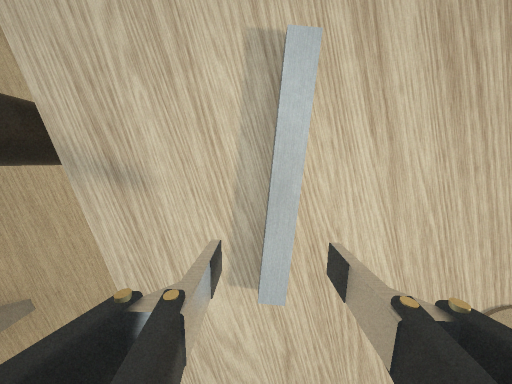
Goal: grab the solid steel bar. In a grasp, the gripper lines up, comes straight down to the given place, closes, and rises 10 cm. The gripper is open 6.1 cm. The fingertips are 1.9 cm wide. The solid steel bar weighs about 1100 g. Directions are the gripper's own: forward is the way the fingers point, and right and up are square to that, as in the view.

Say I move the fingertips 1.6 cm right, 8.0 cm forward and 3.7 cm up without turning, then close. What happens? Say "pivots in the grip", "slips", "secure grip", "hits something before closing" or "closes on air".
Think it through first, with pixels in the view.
Open fingertips: (254, 179) and (317, 180)
Their height above the table: 0.7 cm
Way in: clear.
The fingers overlap it by 1.3 cm from their tips.
Width at the pads: 2.9 cm
Once gripped, the pads press on it about 5° from head-on.
Weight: about 1100 g
Center of mass: (284, 181), 0.2 cm horizontally from the middle of where it's gripped
The pads can hold that.
Answer: secure grip
